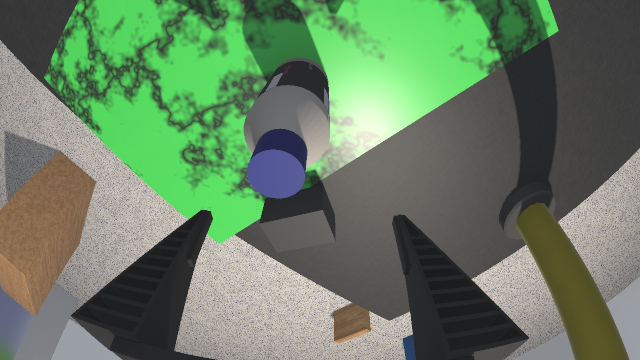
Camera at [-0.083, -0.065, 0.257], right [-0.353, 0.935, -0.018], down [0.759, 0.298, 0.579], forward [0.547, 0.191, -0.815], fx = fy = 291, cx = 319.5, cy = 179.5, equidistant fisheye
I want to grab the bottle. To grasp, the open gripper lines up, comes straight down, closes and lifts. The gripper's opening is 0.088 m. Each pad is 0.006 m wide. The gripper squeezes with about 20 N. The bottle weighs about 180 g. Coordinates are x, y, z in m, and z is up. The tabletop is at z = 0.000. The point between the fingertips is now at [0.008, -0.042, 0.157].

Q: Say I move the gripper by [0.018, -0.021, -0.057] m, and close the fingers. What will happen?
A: A finger catches its edge, and pushes it aside.

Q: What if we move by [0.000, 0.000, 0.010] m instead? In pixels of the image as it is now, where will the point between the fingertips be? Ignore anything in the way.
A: [298, 233]

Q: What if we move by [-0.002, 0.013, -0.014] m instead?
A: [327, 204]

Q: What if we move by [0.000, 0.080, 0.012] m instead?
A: [441, 270]

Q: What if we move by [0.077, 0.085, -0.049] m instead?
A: [372, 267]
